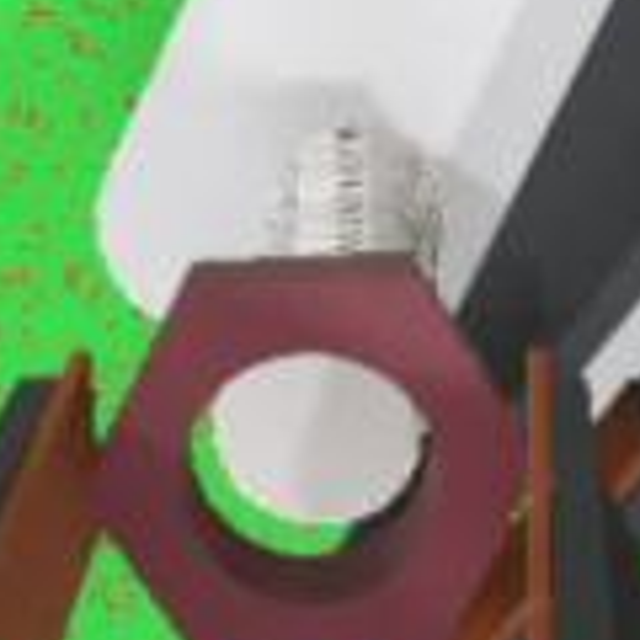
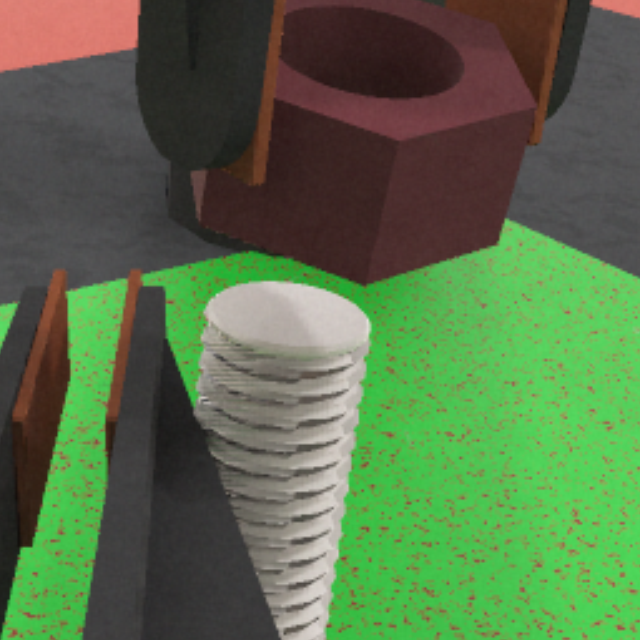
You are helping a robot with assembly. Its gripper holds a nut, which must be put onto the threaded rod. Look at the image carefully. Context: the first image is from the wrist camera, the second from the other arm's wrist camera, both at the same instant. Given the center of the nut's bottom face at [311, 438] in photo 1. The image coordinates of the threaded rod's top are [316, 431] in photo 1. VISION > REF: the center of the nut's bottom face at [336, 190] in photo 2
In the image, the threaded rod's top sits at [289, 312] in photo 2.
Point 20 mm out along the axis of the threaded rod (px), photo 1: [295, 542]
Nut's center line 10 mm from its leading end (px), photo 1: [311, 469]
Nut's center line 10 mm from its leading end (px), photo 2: [358, 88]
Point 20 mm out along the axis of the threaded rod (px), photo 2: [315, 106]
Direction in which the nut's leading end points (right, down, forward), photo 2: [-0.15, 0.81, 0.58]
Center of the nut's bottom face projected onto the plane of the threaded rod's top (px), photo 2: [316, 336]
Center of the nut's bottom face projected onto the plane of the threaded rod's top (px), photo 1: [326, 366]
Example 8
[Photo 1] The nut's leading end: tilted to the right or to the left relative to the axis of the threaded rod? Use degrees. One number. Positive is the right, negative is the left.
-2
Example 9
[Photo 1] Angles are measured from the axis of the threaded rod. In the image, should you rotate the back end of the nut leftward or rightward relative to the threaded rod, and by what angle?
Leftward, 2°
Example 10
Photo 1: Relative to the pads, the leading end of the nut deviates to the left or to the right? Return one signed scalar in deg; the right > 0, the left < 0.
-4
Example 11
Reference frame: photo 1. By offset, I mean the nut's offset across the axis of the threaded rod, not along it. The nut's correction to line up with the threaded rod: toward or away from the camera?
Away
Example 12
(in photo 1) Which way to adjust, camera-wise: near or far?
Far.
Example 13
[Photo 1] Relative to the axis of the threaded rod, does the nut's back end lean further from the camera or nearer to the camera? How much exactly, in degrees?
Nearer, 11°
